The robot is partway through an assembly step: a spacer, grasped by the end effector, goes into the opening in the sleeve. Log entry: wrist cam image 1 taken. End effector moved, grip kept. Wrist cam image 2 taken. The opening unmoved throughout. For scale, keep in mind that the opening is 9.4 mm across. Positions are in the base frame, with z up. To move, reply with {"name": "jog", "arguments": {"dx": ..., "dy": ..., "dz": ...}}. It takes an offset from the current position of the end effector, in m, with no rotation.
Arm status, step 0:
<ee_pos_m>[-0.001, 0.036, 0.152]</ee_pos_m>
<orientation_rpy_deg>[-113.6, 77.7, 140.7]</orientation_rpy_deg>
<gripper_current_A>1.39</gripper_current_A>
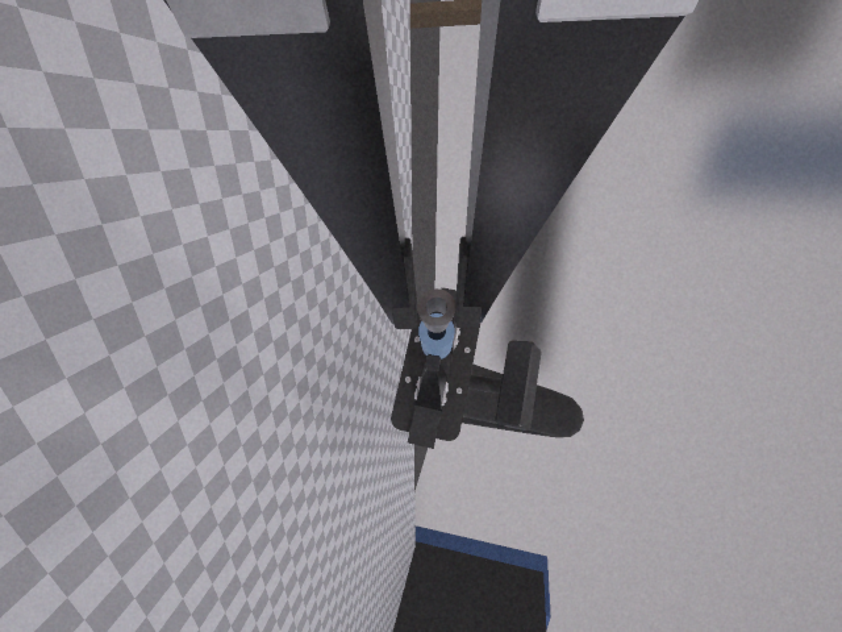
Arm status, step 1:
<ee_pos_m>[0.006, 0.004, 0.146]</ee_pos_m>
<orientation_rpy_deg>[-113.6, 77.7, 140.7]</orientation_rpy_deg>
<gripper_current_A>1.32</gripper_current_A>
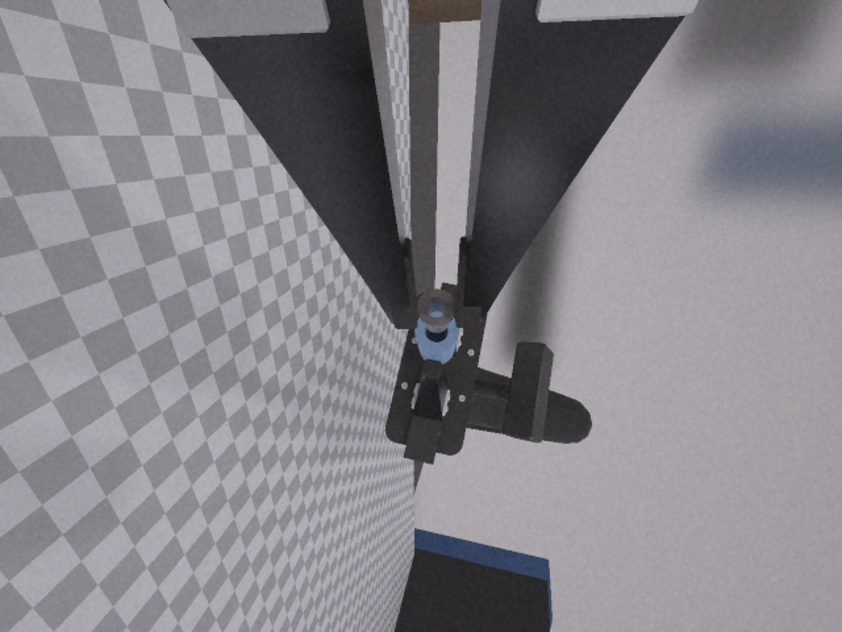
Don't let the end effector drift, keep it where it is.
{"name": "jog", "arguments": {"dx": 0.000, "dy": 0.000, "dz": 0.000}}
